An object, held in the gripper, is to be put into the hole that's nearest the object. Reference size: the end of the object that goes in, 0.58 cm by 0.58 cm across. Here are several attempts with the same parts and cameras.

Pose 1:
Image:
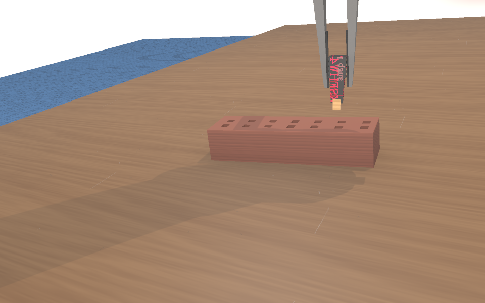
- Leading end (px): (336, 108)

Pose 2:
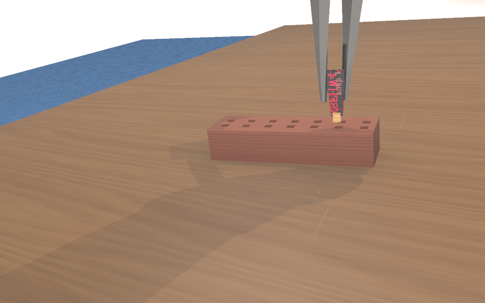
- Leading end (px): (337, 120)

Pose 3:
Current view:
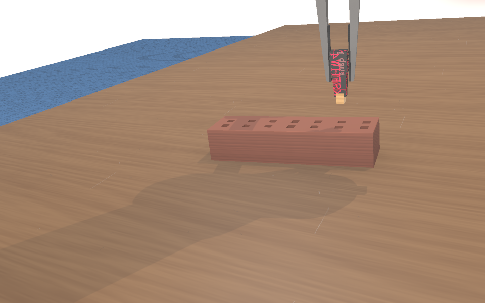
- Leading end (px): (341, 102)

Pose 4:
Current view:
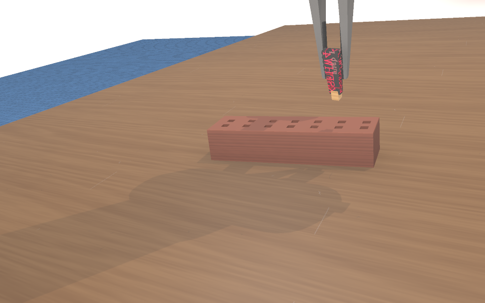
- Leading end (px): (337, 98)

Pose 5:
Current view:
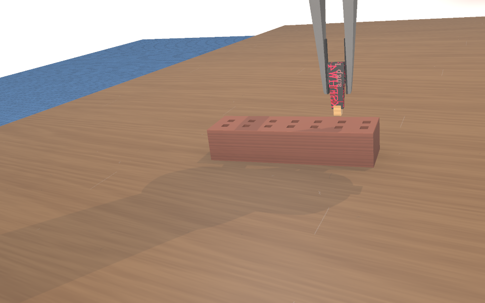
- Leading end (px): (338, 114)

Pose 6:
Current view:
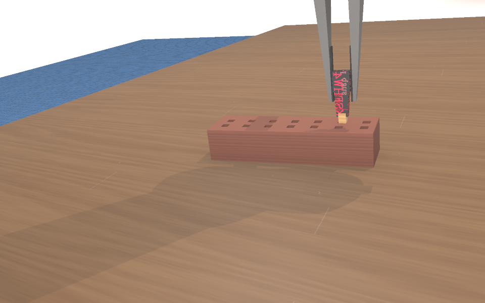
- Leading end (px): (343, 122)
